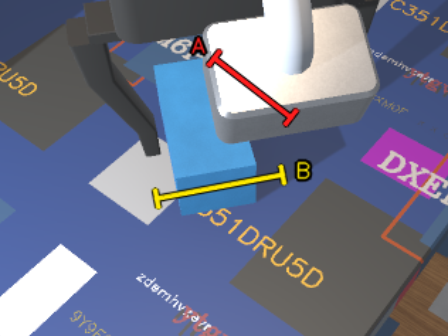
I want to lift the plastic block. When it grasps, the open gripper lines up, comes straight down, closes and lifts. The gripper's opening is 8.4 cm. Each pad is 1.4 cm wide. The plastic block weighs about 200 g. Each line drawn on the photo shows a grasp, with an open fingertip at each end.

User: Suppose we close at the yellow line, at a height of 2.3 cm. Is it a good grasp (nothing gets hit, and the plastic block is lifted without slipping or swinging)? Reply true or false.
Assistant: true
